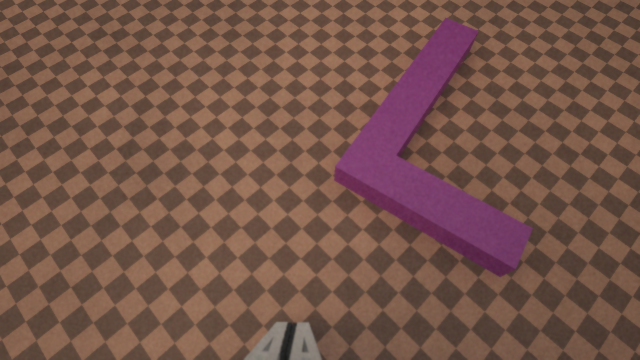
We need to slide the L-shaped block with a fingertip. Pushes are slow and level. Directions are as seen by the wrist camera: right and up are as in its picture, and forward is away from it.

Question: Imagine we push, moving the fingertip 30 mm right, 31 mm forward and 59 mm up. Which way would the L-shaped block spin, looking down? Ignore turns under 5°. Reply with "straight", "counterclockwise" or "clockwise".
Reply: clockwise
